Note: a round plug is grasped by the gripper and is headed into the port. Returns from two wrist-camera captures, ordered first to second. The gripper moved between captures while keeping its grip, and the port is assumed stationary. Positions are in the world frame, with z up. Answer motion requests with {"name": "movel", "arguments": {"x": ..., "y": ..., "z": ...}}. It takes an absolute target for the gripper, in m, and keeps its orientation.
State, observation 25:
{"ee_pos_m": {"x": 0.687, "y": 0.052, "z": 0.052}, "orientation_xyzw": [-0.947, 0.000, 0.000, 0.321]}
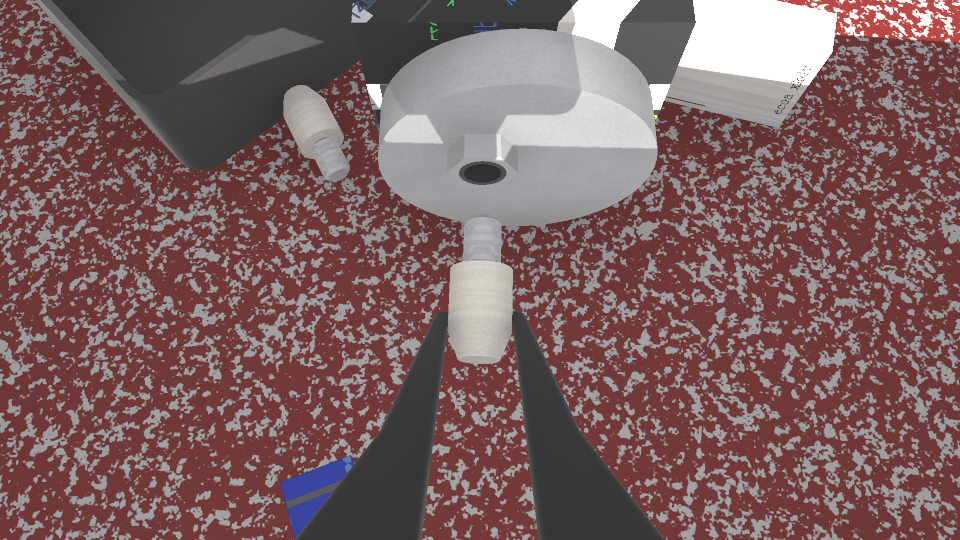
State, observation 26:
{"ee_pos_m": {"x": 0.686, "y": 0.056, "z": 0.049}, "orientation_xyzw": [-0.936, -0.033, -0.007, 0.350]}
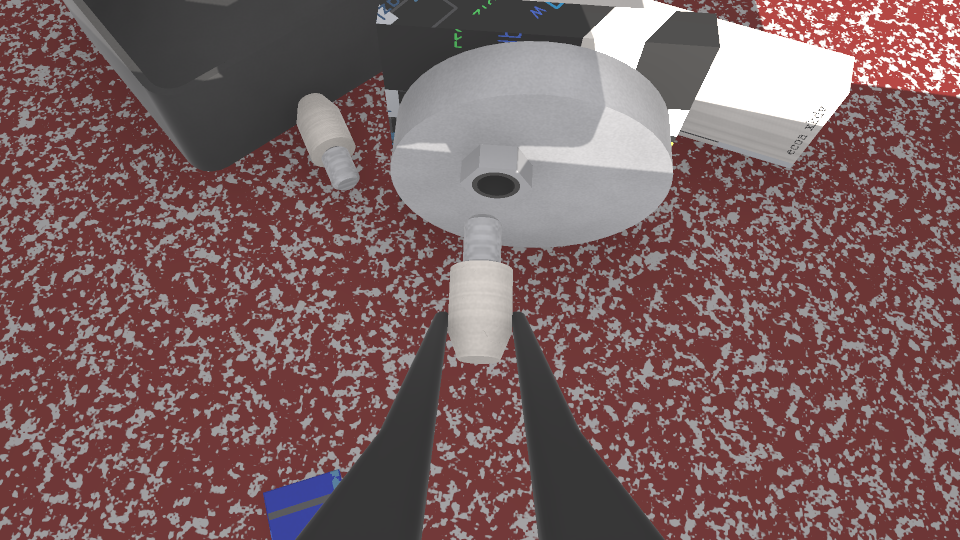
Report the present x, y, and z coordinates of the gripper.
{"x": 0.686, "y": 0.056, "z": 0.049}

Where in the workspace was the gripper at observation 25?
{"x": 0.687, "y": 0.052, "z": 0.052}
